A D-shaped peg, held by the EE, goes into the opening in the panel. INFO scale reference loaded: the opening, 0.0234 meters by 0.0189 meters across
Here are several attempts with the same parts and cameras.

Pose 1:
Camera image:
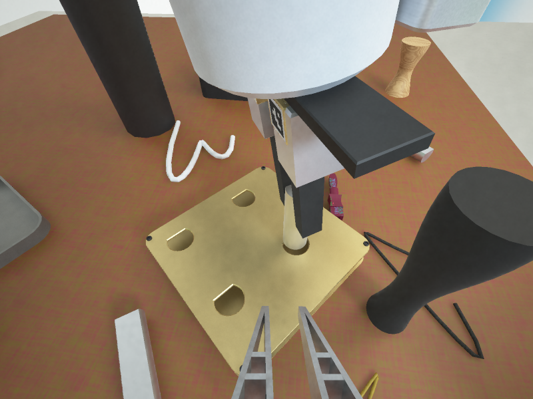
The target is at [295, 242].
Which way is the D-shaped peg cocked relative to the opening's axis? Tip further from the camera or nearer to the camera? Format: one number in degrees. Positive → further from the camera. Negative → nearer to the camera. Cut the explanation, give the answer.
1
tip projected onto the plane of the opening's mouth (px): [294, 240]
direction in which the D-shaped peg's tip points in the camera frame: [0.02, 0.64, 0.77]

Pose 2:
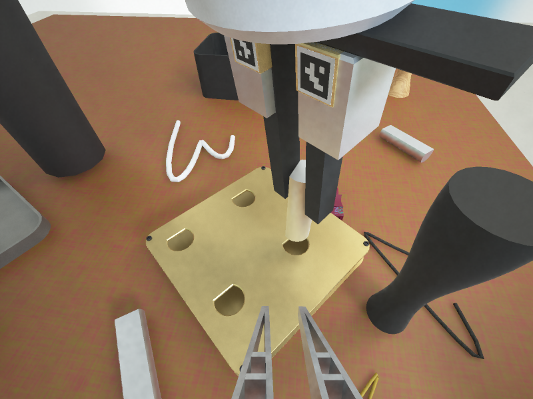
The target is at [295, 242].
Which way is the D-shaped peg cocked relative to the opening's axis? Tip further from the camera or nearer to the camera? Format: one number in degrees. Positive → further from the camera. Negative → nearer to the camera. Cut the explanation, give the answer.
0
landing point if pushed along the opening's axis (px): [294, 244]
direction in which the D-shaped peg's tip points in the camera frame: [0.01, 0.65, 0.76]

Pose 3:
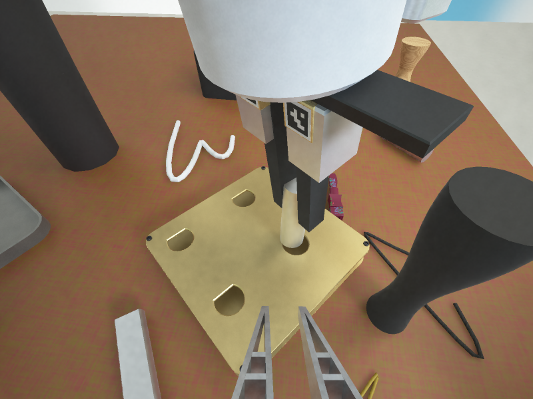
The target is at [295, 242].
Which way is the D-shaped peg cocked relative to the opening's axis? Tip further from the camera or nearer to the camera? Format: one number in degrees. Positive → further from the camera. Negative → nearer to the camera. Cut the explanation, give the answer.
-3
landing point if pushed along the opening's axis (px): [291, 238]
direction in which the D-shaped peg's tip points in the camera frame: [-0.01, 0.68, 0.73]

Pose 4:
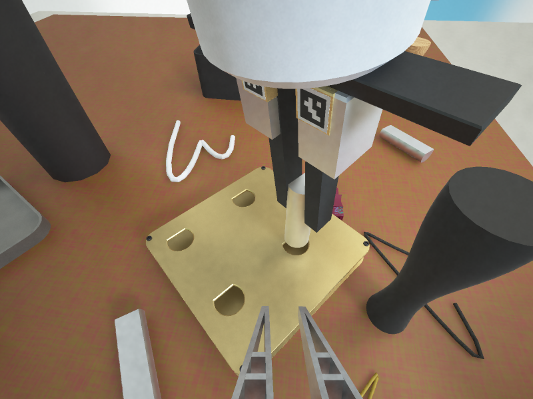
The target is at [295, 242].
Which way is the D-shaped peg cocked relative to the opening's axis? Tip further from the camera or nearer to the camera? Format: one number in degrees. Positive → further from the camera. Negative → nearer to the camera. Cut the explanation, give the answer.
0
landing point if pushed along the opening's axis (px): [295, 242]
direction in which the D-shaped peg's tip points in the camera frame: [0.01, 0.65, 0.76]

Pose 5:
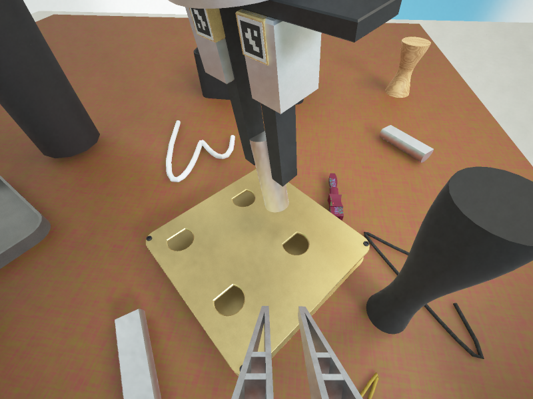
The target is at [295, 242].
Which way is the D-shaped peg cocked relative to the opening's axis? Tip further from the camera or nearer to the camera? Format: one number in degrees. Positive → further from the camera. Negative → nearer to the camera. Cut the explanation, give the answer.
-9
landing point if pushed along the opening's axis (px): [276, 220]
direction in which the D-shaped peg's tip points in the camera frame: [0.18, 0.76, 0.62]

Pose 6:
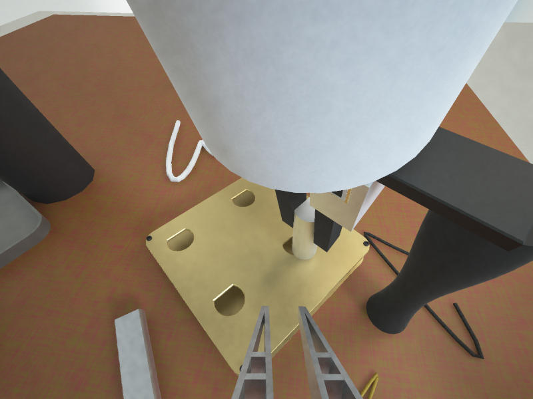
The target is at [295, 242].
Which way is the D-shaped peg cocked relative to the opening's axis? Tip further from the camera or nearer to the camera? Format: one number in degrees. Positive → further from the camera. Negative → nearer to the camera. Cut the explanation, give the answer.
8
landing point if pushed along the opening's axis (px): [303, 249]
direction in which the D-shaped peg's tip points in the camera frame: [0.06, 0.54, 0.84]
